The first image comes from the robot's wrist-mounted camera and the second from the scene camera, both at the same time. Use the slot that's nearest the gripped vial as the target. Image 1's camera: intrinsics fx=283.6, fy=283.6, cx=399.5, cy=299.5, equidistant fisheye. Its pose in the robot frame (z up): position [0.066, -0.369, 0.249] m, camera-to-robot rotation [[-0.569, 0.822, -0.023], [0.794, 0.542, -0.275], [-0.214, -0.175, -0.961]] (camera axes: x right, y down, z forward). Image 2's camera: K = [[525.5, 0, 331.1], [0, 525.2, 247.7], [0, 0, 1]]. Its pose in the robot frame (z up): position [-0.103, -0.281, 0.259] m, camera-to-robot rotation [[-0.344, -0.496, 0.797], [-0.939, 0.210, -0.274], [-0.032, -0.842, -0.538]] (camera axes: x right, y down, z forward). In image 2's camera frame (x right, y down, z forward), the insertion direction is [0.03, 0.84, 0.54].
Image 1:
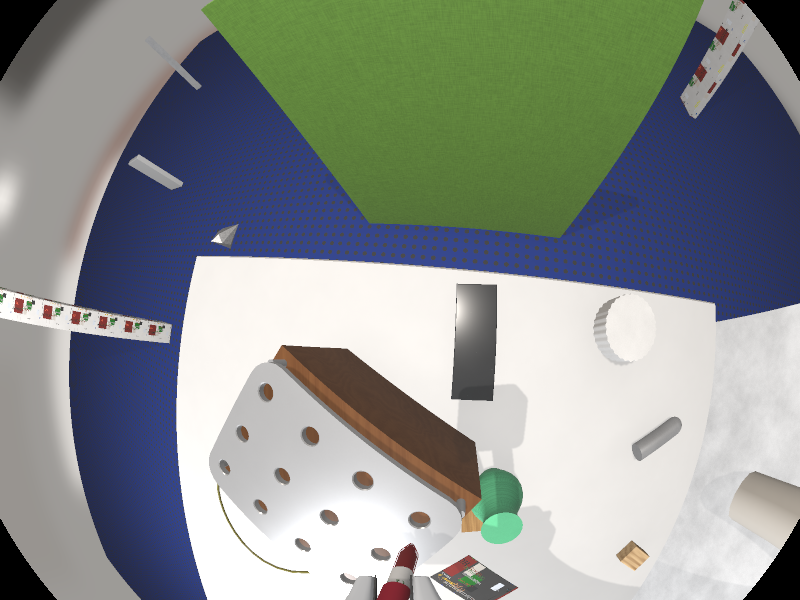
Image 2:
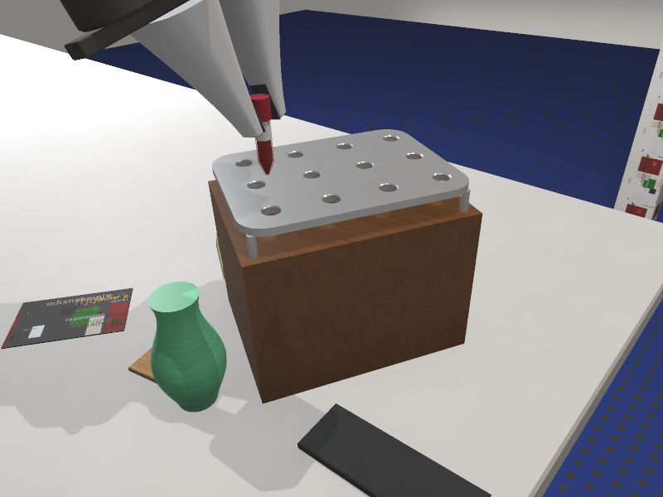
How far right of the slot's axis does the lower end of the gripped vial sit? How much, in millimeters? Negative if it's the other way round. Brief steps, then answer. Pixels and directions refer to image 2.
Leading end at (267, 174), slot at (271, 210)
Gap along the axis ≈ 21.2 mm
Pushed straight in, it lands at (271, 210)
Its miss has a component of 0.1 px right
Scale that way ≈ 1.84 px/mm
Offset = 0.1 / 1.84 = 0.1 mm
So: 0.1
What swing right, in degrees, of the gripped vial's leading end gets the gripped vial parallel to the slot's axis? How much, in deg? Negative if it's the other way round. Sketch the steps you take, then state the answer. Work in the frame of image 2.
Leading end at (267, 174)
30 mm back along its center line: (261, 119)
If it were straight, that would be at (261, 119)
The difference has a component of 0.2 px left
At about 2.03 px/mm, that's 0.2 / 2.03 = 0.1 mm
Its back end leans asin(0.1 / 30) = 0° that way
So: 0
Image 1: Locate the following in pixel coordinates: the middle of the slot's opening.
(419, 520)
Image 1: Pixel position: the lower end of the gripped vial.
(411, 544)
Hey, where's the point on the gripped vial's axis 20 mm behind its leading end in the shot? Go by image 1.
(402, 573)
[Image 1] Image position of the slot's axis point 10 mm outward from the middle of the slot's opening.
(416, 531)
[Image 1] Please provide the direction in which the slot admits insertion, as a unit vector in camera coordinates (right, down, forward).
[0.21, 0.18, 0.96]
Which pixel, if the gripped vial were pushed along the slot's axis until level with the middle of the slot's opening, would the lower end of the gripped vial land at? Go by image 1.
(419, 520)
